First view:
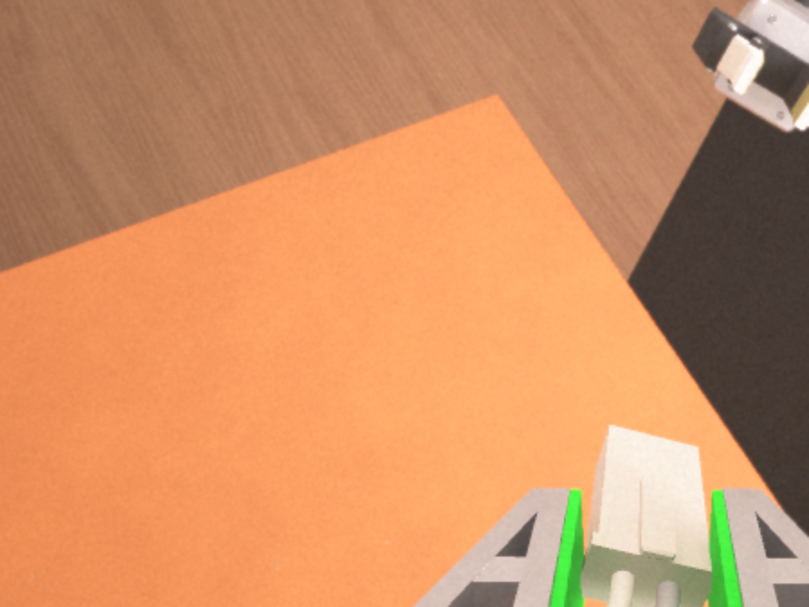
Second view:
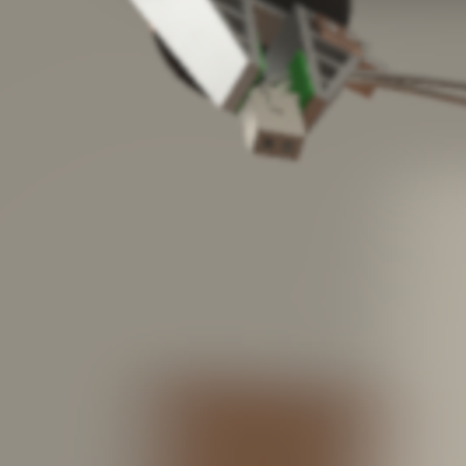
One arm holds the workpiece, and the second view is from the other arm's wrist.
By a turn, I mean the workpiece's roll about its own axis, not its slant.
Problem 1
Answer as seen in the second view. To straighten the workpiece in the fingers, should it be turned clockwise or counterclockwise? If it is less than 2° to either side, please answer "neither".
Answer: Clockwise
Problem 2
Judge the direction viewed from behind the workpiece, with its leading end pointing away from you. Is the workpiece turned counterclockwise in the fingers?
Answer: No
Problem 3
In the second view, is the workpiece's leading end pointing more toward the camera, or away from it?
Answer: Toward
